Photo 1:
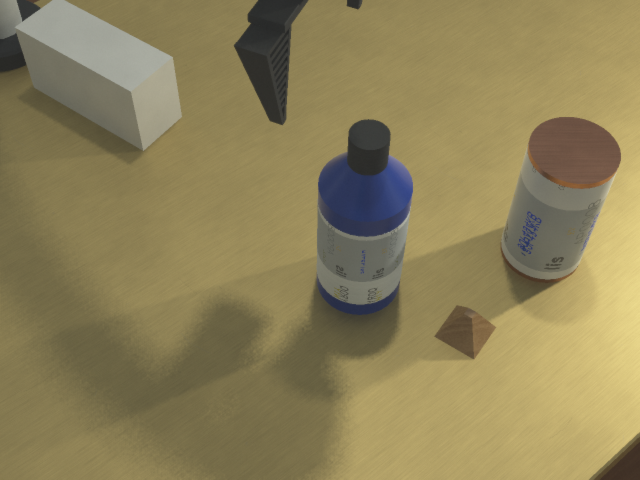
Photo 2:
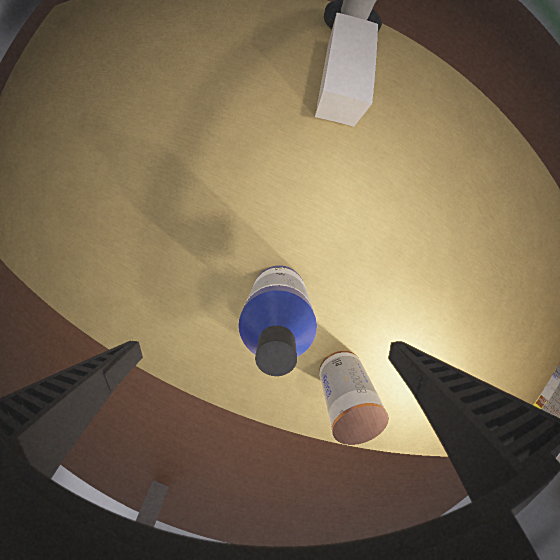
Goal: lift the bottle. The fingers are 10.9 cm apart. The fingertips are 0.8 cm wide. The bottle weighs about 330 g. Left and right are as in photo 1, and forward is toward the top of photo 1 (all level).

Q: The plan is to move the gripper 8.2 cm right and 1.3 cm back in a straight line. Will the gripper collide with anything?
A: No
